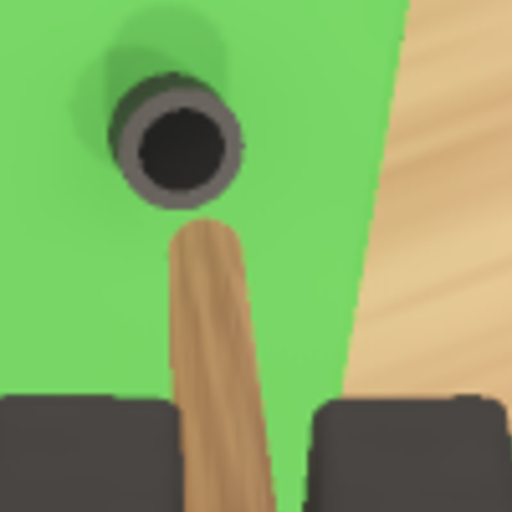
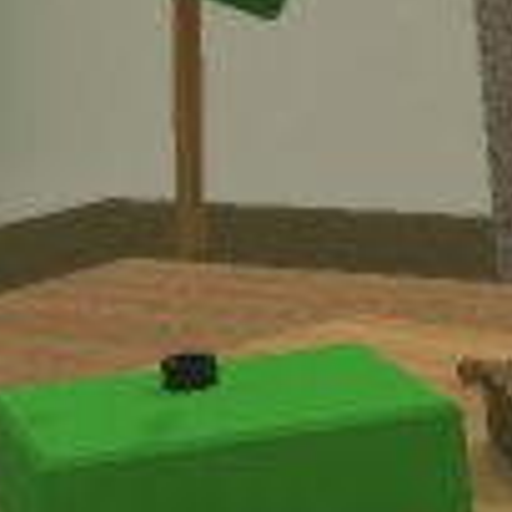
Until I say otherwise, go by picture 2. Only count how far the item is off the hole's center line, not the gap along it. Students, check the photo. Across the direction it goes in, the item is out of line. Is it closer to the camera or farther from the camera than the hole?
Closer
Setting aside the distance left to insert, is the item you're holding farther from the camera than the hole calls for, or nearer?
Nearer
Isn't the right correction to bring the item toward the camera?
No
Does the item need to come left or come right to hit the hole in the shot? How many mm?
Left, 1.8 mm
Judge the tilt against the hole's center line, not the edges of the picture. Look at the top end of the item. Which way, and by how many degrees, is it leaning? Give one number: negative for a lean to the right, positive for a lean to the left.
-4.1°
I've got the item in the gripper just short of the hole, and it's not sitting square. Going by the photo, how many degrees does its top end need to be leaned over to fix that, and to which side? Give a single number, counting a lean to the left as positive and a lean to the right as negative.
4.1°
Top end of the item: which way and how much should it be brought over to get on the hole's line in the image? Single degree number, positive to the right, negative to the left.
-4.1°
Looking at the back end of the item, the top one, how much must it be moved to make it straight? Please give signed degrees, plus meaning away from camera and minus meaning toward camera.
+10.1°
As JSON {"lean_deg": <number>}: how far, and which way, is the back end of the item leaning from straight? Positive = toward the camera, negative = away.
{"lean_deg": 10.1}
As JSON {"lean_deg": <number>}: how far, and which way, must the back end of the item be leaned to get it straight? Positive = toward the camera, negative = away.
{"lean_deg": -10.1}
